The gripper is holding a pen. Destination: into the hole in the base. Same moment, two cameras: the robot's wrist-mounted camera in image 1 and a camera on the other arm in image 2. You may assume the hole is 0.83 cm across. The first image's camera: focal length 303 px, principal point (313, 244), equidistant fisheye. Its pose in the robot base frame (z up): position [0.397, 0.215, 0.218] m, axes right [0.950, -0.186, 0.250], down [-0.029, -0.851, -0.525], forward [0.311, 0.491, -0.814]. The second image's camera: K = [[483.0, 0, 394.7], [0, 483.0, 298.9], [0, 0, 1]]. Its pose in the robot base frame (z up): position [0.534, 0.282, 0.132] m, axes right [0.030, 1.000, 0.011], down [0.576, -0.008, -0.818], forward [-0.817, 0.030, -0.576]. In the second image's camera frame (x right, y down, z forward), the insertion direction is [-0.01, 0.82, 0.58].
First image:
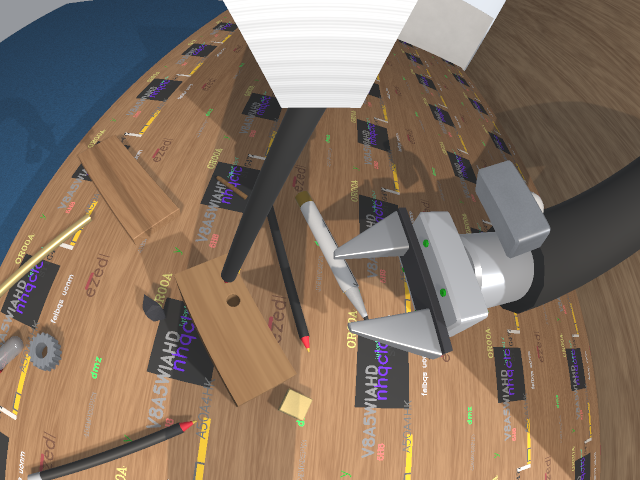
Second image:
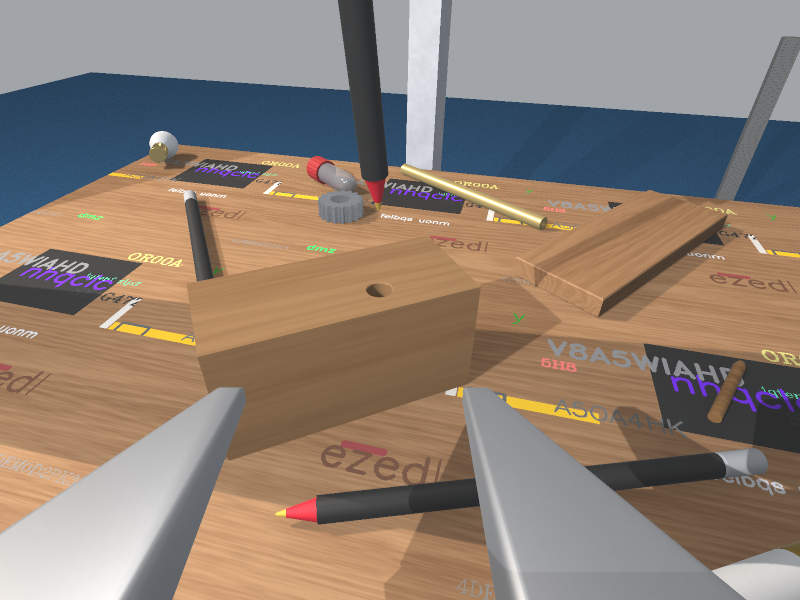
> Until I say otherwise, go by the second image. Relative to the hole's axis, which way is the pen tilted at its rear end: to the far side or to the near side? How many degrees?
8° to the near side
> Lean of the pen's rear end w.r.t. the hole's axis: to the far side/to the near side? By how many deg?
8° to the near side
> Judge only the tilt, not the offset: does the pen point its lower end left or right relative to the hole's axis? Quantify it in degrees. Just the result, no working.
5° right
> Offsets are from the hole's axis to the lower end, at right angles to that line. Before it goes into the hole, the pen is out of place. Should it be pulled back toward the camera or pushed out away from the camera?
Pulled back
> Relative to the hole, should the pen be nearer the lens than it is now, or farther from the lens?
Nearer
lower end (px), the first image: (225, 282)
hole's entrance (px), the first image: (233, 300)
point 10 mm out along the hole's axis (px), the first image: (233, 293)
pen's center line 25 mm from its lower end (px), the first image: (233, 264)
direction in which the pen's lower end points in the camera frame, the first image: [-0.40, 0.45, 0.80]
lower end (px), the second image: (378, 209)
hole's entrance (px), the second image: (379, 289)
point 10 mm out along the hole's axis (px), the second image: (379, 262)
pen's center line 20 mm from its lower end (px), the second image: (371, 146)
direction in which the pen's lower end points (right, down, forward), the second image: [0.07, 0.73, 0.68]
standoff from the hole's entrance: 26 mm
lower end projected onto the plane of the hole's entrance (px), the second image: (379, 281)
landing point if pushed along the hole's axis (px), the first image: (225, 300)
